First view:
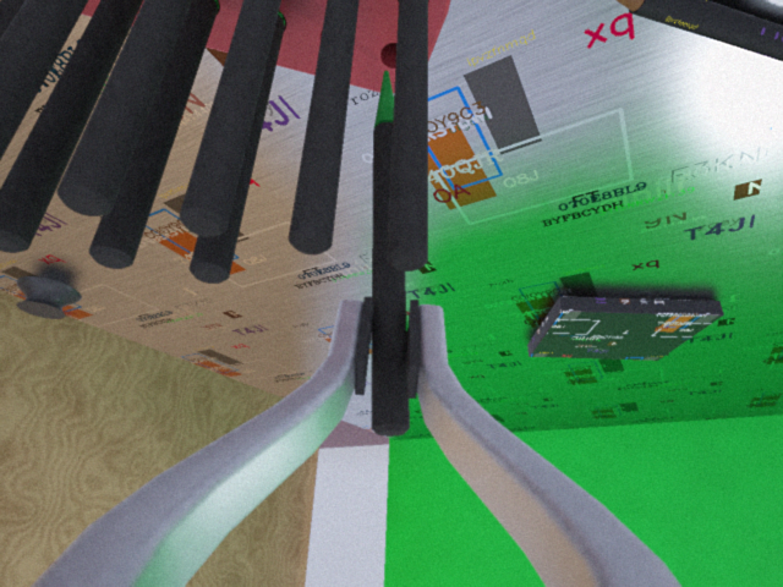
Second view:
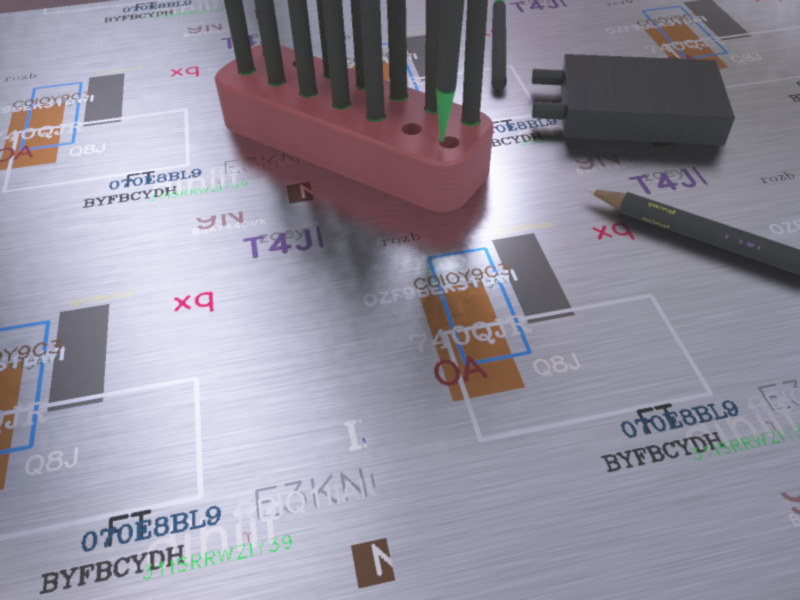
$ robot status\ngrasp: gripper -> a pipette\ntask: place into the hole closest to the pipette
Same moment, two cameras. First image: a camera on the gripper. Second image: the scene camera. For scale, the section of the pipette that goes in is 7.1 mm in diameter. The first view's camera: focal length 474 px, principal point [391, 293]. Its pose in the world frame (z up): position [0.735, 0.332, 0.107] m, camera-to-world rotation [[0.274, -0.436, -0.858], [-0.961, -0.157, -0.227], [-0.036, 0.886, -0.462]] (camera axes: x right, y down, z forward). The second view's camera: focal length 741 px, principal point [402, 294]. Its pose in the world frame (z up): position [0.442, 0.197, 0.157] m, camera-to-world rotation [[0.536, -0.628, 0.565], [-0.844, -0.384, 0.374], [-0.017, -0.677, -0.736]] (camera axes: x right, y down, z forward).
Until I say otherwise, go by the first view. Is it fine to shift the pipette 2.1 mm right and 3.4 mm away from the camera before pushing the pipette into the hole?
Not yet. That move goes the wrong way. Tilt the pipette's tail end 3 deg left, pivoting on its tip. Shift the pipette 2.1 mm right and 3.4 mm toward the camera. Then slide it straight in.
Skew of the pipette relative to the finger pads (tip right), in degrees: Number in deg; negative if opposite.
-4
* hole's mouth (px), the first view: [394, 55]
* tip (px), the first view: [386, 72]
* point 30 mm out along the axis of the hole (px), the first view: [390, 133]
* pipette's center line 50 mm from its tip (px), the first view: [387, 214]
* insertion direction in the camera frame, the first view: [0.04, -0.89, 0.46]
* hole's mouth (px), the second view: [449, 142]
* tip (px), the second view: [441, 140]
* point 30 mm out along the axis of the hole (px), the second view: [451, 72]
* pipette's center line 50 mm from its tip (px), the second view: [452, 16]
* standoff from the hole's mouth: 2.8 mm
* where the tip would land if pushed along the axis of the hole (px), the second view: [441, 146]
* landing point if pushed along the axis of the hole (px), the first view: [386, 66]
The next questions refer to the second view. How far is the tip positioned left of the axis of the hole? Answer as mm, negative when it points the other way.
2.9
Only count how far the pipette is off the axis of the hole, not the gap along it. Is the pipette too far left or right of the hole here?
left
